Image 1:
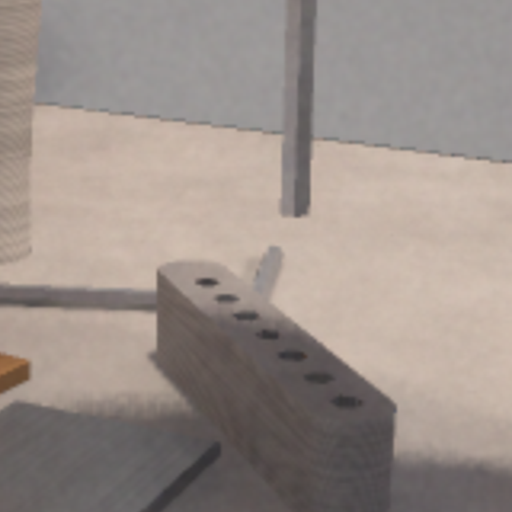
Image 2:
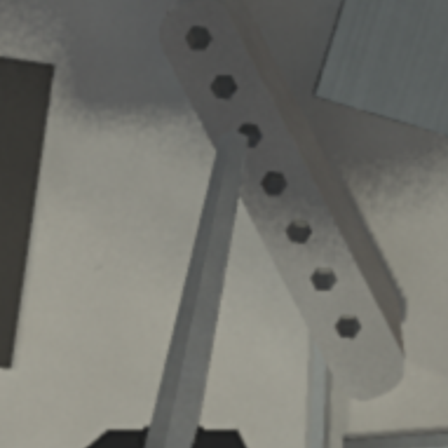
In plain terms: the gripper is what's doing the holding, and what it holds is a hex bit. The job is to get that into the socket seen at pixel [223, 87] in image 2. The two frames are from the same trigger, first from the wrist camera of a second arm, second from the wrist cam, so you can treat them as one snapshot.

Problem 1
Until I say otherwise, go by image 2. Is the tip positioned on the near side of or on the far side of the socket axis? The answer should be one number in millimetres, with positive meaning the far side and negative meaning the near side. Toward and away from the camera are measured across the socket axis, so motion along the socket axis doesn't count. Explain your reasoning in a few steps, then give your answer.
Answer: Image 2: tip at (233, 143), socket at (223, 87)
Image 1: tip at (294, 214), socket at (318, 377)
Let g be the gap along the axis, d the offset away from image 2's camera, and s the offset to the right in image 2
s ≈ 5.1 mm
In image 2 it looks 8.9 mm out along the axis: 0.37 g + 0.93 d - 0.03 s = 8.9
In image 1 it looks 28.7 mm out along the axis: 0.93 g + 0.35 d + 0.11 s = 28.7
Solving: g = 31.3 mm, d = -2.7 mm
Final answer: -2.7
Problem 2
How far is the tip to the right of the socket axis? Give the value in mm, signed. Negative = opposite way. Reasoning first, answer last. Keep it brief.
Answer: Tip at (233, 143), socket at (223, 87)
Gap along the axis ≈ 31.2 mm
Pushed straight in, it lands at (249, 81)
Its miss has a component of 23.1 px right
Scale that way ≈ 4.57 px/mm
Offset = 23.1 / 4.57 = 5.1 mm
Final answer: 5.1
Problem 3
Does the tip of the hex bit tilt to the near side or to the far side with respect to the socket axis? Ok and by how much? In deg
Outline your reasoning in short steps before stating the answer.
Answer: If it were straight, the hex bit would be seen about 24° from end-on
It's seen about 27° from end-on
Its back end leans 27 - 24 = 3° to the far side, so its tip points to the near side
Final answer: 3° to the near side
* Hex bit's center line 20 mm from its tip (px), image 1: (298, 102)
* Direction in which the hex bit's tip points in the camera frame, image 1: [-0.02, 0.97, 0.24]
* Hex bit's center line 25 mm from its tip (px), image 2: (218, 218)
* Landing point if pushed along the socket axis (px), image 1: (287, 378)
